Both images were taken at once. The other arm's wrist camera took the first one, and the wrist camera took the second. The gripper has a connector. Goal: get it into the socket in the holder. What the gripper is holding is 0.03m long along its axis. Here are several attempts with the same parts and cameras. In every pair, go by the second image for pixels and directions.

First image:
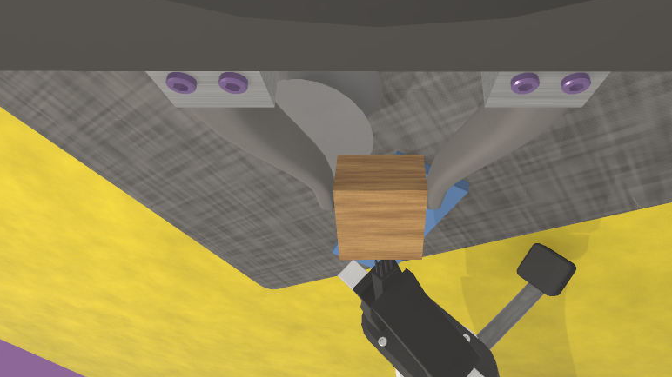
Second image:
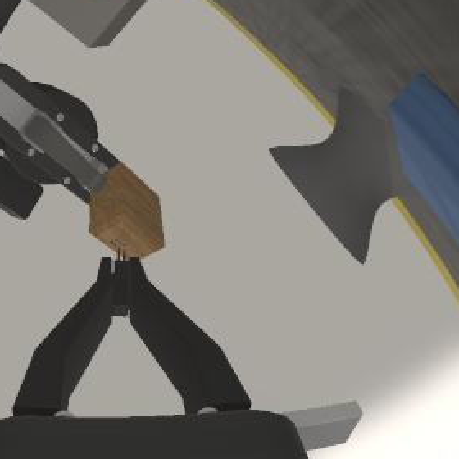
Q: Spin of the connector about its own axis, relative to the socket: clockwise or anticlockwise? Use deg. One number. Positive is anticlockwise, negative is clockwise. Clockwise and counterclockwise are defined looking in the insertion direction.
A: -42
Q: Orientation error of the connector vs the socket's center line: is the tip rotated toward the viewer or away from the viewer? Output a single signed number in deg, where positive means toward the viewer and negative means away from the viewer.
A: -5
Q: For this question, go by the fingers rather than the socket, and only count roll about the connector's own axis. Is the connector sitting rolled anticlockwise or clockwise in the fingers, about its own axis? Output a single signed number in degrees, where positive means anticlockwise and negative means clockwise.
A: 0
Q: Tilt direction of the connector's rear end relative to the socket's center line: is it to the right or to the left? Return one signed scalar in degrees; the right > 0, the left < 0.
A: -2
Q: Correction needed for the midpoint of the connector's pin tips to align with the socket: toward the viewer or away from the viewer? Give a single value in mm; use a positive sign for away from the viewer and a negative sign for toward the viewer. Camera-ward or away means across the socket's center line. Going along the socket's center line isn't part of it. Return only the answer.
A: -1.5
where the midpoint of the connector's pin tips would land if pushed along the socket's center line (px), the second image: (121, 245)

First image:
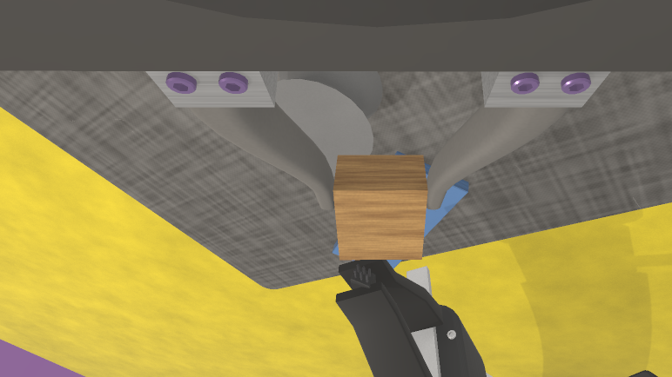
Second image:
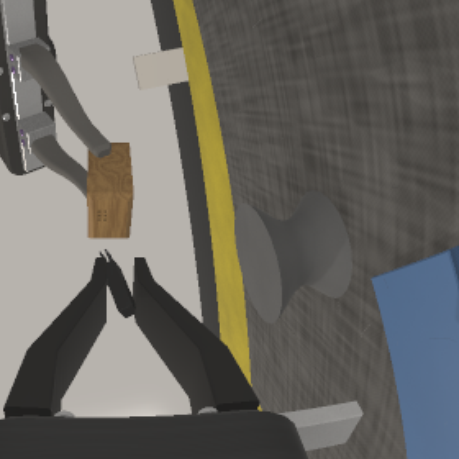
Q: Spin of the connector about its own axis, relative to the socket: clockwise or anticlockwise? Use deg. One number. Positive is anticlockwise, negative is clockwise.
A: +24
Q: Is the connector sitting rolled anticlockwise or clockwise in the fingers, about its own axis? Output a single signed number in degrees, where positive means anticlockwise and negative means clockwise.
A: +24
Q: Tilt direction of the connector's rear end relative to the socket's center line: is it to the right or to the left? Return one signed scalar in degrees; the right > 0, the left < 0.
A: +18
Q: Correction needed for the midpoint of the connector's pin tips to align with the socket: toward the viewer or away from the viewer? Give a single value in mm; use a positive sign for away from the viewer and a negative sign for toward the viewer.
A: -10.2
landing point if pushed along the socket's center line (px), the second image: (104, 231)
